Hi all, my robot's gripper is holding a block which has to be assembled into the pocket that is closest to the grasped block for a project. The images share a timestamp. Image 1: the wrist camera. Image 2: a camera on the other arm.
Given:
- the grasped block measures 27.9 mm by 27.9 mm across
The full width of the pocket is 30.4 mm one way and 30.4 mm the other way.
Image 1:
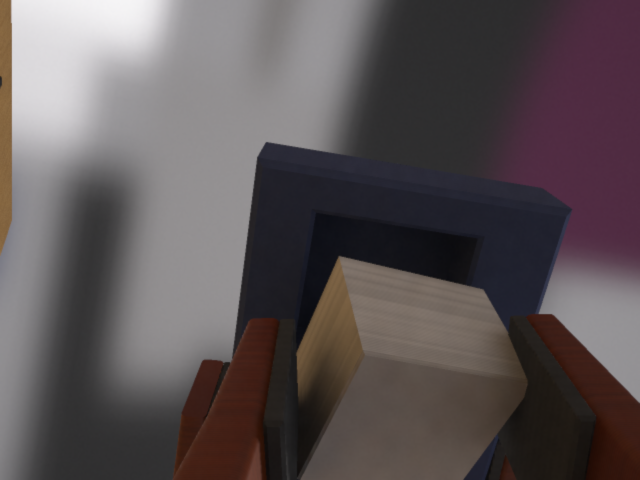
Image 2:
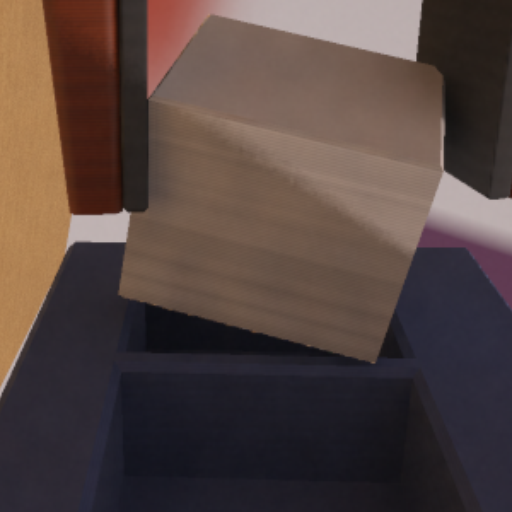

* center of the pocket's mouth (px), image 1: (382, 301)
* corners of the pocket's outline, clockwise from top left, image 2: (144, 258), (368, 262), (406, 355), (124, 348)
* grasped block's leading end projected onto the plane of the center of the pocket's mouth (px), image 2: (262, 311)
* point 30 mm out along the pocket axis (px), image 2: (270, 46)
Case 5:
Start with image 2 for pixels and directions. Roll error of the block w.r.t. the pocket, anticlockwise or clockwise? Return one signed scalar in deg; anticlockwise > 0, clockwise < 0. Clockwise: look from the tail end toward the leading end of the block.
-10
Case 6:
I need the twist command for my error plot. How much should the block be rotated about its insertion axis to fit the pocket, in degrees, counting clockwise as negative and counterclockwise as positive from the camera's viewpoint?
10°
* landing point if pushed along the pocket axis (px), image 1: (379, 317)
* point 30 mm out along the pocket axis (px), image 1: (401, 393)
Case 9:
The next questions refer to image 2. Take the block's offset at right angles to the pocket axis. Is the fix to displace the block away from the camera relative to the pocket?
Yes
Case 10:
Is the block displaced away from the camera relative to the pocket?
No
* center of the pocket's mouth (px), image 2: (259, 300)
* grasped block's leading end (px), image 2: (264, 267)
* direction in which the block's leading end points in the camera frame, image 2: [-0.15, 0.79, 0.59]
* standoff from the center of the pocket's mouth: 5.5 mm
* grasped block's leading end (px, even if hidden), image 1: (382, 331)
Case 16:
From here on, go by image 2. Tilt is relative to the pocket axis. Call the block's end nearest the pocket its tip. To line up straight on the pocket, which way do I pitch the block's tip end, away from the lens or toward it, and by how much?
Toward the lens, 12°
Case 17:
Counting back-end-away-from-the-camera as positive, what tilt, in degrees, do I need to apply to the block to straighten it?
12 degrees
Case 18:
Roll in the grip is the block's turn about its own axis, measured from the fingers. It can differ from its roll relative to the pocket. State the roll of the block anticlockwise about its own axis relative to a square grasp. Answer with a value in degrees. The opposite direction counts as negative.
-21
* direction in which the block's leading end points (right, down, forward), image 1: [-0.14, -0.55, 0.83]
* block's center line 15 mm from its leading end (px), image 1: (401, 393)
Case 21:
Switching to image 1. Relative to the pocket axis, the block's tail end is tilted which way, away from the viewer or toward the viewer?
away
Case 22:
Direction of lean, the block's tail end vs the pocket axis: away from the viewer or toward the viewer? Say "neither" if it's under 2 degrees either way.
away
